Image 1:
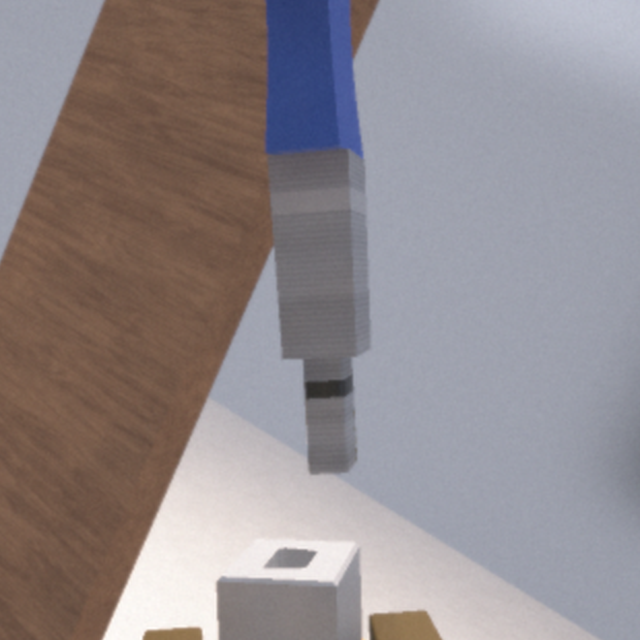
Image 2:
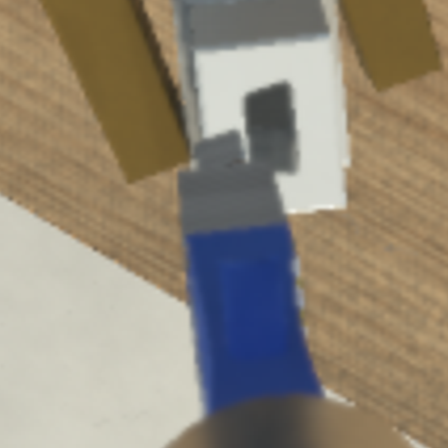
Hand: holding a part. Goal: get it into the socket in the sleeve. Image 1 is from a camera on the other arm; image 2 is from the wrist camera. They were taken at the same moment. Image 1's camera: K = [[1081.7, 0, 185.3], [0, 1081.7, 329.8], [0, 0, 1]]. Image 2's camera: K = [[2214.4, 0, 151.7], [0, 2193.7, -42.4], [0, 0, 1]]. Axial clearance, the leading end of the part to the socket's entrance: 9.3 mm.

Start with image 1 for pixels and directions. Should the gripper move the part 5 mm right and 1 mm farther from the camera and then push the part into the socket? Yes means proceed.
No. That move goes the wrong way. Move the part 5 mm left and 1 mm farther from the camera. Then push it straight in.
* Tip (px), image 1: (334, 467)
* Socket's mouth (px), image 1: (291, 558)
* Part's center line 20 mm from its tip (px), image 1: (323, 265)
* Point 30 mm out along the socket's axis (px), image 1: (281, 260)
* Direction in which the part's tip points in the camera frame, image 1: [0.06, 1.00, 0.04]
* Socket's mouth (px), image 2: (271, 129)
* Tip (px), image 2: (221, 175)
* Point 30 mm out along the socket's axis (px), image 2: (298, 277)
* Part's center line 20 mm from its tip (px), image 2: (239, 278)
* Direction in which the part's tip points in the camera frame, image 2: [-0.03, -0.27, 0.96]
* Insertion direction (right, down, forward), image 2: [-0.01, -0.28, 0.96]
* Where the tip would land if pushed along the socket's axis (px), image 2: (216, 134)
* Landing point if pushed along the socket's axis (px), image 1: (337, 560)
